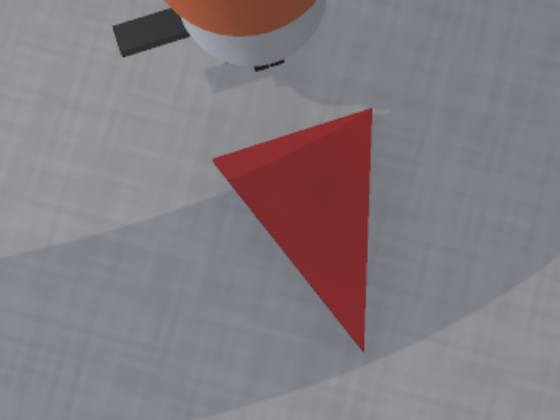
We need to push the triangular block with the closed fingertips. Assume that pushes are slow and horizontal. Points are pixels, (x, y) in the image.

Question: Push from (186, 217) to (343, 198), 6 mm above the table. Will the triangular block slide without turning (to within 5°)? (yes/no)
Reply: no
